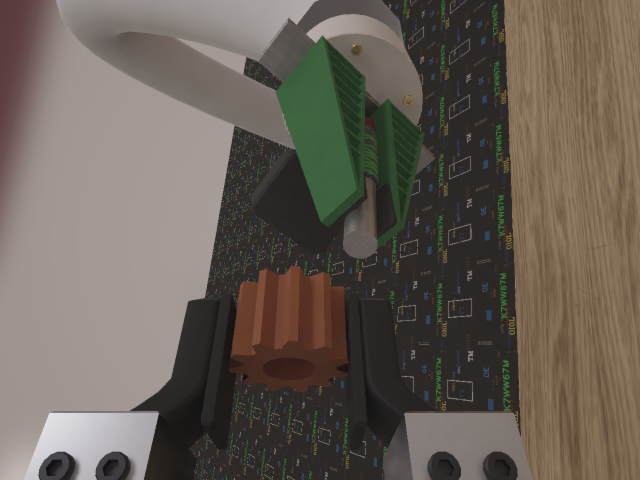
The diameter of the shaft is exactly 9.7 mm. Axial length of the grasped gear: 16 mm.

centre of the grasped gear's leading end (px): [292, 298]
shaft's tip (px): [360, 244]
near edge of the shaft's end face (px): [362, 230]
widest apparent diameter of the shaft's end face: 34 px
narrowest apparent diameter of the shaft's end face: 28 px
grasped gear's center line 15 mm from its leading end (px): [289, 362]
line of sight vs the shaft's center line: 35°
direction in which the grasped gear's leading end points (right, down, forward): [0.00, -0.77, 0.64]
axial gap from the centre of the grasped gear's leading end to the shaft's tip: 29.7 mm
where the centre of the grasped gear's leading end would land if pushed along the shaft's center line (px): [308, 226]
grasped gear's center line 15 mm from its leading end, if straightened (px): [281, 350]
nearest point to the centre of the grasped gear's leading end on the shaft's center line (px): [357, 319]
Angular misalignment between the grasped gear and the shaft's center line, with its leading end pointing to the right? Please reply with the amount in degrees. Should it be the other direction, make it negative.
-7
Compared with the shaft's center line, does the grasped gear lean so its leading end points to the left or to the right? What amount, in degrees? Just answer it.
left, 7°
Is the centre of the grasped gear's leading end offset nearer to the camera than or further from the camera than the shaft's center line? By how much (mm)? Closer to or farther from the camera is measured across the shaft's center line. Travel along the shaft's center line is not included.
nearer, 3.9 mm
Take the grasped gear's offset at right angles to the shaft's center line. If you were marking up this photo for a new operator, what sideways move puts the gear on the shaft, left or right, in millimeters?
Right, 15.1 mm
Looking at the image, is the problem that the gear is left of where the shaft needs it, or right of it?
It's left of it.
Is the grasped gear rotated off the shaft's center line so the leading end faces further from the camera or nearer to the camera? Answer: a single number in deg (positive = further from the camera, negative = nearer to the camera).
-15
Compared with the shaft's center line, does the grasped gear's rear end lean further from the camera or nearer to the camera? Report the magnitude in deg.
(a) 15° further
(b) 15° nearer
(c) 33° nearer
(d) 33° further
a
